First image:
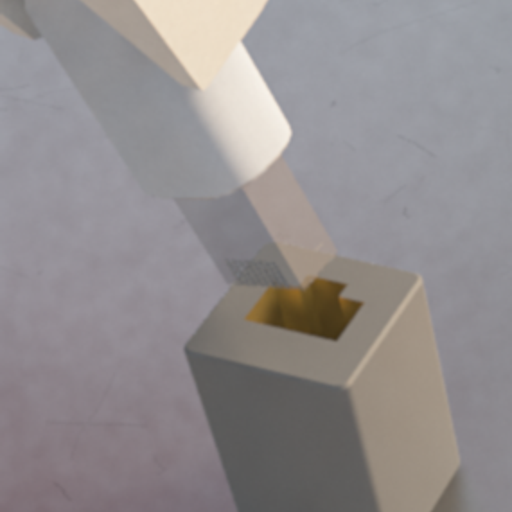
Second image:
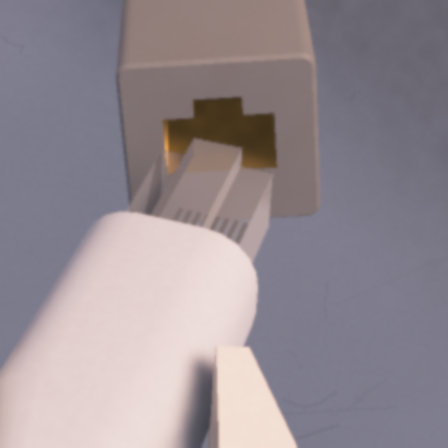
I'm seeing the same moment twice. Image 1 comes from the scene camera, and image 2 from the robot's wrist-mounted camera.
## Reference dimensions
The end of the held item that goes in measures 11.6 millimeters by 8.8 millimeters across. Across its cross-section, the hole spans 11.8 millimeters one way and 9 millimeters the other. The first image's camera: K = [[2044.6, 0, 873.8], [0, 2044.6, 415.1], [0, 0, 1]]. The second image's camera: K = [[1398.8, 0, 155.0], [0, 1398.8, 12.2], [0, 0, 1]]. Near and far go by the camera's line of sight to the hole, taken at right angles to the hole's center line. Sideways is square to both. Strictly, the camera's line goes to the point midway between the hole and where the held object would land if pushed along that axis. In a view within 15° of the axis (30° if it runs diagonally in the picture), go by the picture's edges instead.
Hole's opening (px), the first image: (304, 311)
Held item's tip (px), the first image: (283, 269)
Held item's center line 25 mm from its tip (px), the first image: (171, 85)
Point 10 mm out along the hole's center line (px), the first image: (286, 245)
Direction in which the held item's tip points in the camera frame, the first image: [0.29, 0.72, 0.63]
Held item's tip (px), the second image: (216, 186)
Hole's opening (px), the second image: (220, 143)
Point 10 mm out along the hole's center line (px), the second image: (222, 196)
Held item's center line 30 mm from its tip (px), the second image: (115, 382)
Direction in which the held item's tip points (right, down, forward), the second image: [0.32, -0.45, 0.84]
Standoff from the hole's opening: 6.9 mm
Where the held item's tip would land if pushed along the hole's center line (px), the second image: (214, 150)
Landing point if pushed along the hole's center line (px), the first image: (295, 314)
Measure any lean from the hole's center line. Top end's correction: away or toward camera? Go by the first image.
toward
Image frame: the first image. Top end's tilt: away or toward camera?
away
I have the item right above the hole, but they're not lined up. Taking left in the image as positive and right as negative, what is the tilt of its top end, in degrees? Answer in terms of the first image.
14.1°
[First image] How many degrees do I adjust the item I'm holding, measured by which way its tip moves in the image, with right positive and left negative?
-14.1°
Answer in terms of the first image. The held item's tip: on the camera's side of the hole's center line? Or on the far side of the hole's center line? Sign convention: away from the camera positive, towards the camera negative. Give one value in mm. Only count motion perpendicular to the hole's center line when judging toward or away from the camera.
-0.3
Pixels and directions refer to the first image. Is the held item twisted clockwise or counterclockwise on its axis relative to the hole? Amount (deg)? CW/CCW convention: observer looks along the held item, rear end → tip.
Clockwise, 6.4°
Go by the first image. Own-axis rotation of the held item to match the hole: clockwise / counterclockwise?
Counterclockwise
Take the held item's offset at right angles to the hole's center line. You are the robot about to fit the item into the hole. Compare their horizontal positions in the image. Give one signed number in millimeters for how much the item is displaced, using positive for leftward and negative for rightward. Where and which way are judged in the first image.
+1.0 mm
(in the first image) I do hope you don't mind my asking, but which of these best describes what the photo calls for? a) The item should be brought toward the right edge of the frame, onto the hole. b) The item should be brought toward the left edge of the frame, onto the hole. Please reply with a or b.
a
